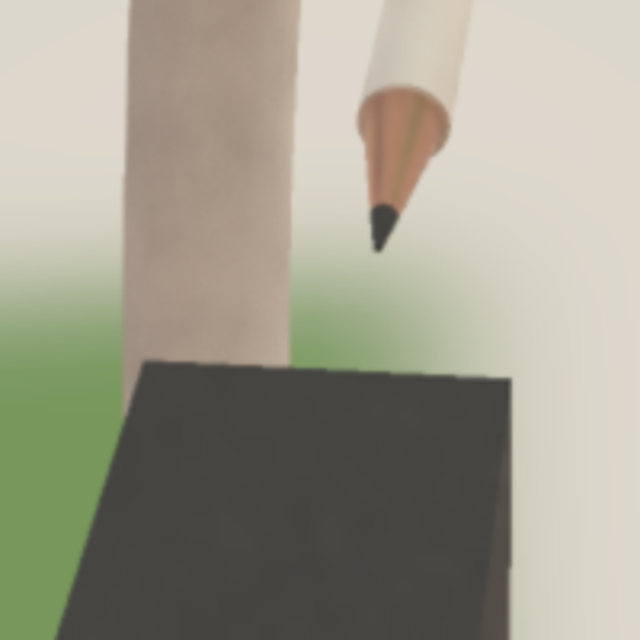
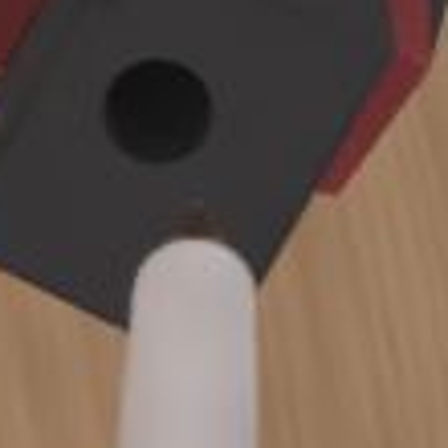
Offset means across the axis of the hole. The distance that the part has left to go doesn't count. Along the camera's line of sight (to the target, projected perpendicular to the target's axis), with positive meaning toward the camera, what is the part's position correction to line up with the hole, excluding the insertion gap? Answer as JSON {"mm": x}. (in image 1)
{"mm": -3}
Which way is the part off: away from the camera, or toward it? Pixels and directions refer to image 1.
toward
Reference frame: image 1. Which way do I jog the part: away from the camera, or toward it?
away
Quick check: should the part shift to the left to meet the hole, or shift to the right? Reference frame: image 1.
It should shift to the right.
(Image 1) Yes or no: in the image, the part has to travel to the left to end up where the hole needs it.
No
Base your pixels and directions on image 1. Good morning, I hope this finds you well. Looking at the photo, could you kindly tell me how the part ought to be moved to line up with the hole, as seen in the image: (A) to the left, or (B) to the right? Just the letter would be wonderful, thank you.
B
